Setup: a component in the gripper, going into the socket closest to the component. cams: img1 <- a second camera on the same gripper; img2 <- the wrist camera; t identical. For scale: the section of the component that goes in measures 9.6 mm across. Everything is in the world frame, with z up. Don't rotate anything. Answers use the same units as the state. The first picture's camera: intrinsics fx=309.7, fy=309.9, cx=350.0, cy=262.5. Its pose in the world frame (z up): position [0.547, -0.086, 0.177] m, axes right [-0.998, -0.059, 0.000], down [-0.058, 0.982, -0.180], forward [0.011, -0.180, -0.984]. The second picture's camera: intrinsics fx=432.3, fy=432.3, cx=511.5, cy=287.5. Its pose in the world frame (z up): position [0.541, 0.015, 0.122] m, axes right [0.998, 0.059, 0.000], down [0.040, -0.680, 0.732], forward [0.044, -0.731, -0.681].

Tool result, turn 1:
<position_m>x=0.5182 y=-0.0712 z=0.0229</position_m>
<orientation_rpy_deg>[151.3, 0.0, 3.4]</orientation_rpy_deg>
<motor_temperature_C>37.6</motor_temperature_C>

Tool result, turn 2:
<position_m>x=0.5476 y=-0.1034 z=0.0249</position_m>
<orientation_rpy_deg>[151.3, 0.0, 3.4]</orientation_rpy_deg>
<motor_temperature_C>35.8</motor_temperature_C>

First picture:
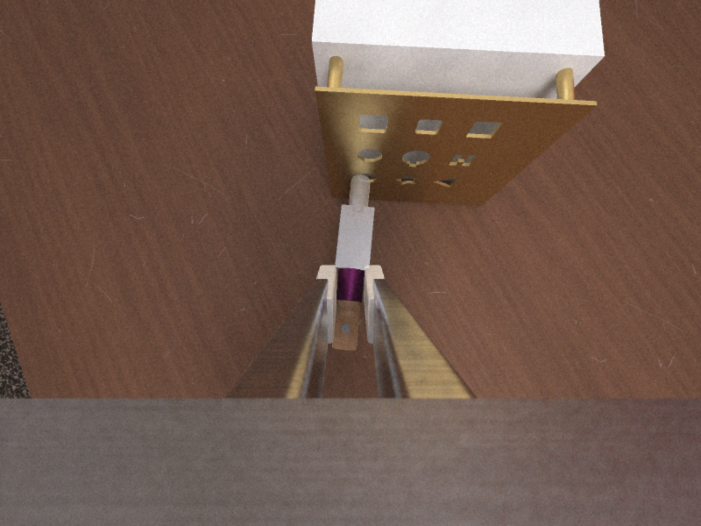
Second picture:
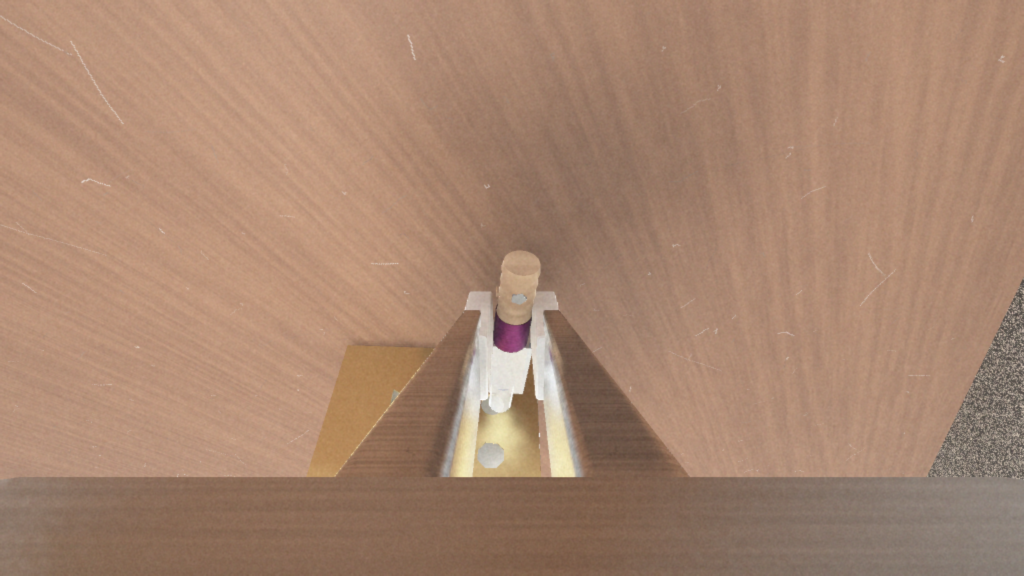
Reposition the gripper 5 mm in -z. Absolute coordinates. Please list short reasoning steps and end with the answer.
Now at x=0.5476 y=-0.1034 z=0.0249
Move by x=0.0000 y=0.0000 z=-0.0050
x: 0.5476 + 0.0000 = 0.5476
y: -0.1034 + 0.0000 = -0.1034
z: 0.0249 - 0.0050 = 0.0199
Answer: x=0.5476 y=-0.1034 z=0.0199

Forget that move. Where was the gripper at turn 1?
x=0.5182 y=-0.0712 z=0.0229

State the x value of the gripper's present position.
0.5476

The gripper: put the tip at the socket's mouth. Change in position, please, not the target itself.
x=-0.0031 y=-0.0003 z=0.0001
